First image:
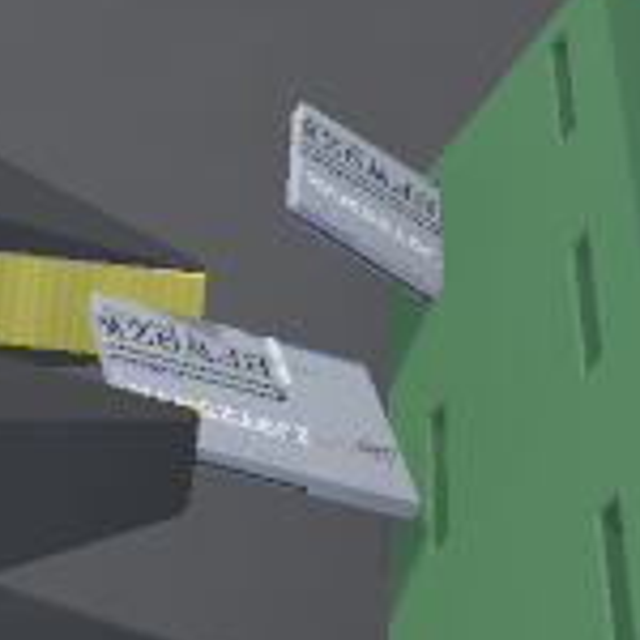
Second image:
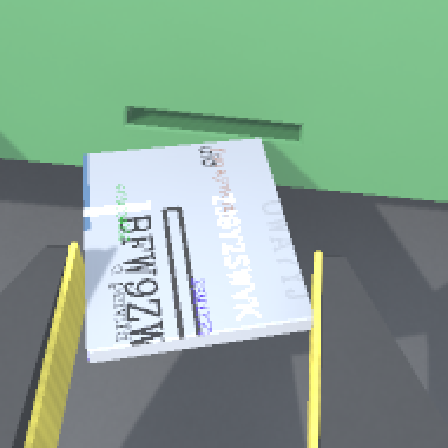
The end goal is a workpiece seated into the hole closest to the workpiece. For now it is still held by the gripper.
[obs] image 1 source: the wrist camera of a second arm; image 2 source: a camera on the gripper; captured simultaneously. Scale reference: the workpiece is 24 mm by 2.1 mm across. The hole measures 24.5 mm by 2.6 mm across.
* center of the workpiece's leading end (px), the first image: (388, 439)
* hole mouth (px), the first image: (436, 474)
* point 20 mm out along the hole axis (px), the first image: (274, 374)
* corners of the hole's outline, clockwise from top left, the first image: (442, 399), (446, 536), (430, 554), (428, 416)
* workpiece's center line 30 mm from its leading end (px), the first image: (125, 371)
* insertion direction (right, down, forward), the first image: [0.82, 0.54, 0.19]
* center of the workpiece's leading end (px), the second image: (173, 151)
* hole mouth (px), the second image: (214, 125)
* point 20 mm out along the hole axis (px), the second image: (197, 203)
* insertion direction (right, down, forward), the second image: [-0.02, -0.35, 0.94]
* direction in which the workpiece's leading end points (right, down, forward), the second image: [-0.25, -0.51, 0.82]
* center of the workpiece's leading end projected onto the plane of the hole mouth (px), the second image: (178, 135)
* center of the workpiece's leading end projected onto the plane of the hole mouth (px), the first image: (424, 461)
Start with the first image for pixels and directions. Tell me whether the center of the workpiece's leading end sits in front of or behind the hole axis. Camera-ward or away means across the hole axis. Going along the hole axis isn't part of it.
behind
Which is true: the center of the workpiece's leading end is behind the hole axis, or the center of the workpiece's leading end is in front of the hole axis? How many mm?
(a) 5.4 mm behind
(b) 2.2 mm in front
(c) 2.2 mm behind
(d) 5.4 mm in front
a
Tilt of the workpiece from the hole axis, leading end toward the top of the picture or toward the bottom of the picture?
up
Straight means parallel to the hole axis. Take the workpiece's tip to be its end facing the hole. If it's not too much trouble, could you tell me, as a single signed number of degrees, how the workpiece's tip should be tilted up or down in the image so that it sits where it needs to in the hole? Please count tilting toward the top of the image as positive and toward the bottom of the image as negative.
-15°
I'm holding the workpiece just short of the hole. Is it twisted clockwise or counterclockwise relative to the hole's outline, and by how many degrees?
Counterclockwise, 4 degrees.
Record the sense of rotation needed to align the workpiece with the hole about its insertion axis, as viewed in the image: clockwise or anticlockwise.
clockwise
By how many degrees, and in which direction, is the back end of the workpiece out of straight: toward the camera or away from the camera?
9°, toward the camera
